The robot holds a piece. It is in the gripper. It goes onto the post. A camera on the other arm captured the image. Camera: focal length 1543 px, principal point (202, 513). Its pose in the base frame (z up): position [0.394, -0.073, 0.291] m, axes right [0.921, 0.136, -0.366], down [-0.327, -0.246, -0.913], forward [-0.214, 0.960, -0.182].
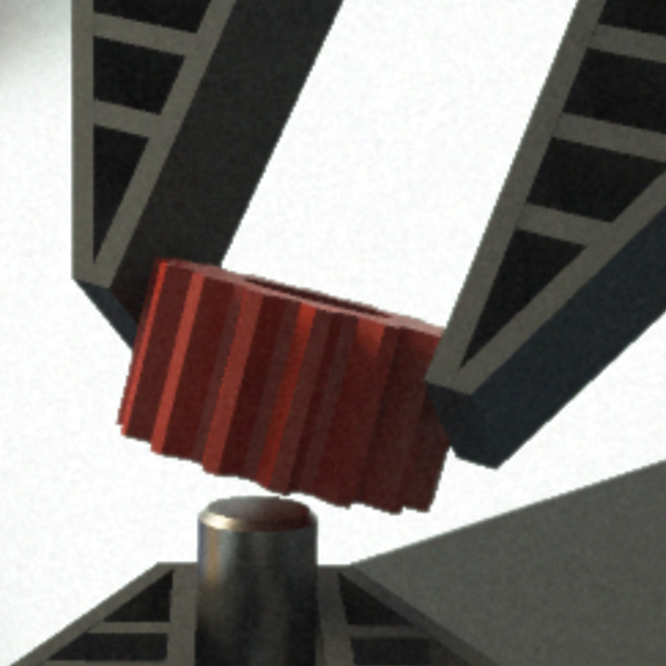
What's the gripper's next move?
Tilt the piece's tail end 13° left and 3° closer to the camera, pivoting on its leading end. Move the piece 1.3 mm left and 2.0 mm closer to the camera. Then guide it straight on.

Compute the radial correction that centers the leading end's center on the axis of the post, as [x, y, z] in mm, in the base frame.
[-1.1, -2.1, 0.4]

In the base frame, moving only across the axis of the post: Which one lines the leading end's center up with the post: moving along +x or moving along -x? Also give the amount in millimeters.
1.1 mm -x

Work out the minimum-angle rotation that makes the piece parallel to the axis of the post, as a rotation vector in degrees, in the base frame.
[4, -13, -2]

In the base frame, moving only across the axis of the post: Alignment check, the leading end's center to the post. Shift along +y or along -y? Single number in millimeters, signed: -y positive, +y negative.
2.1

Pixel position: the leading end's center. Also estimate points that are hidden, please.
(274, 463)

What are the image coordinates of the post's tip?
(258, 507)

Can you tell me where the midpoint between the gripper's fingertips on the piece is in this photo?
(285, 375)

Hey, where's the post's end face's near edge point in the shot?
(257, 520)

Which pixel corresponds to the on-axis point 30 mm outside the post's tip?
(265, 158)

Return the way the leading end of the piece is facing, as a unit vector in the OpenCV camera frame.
[-0.24, 0.95, 0.20]

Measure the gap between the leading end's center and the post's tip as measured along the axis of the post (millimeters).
3.6

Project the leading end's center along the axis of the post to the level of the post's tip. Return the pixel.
(273, 502)

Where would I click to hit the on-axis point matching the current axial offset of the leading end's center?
(259, 468)

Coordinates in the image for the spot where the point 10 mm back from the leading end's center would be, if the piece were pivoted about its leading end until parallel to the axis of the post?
(277, 351)
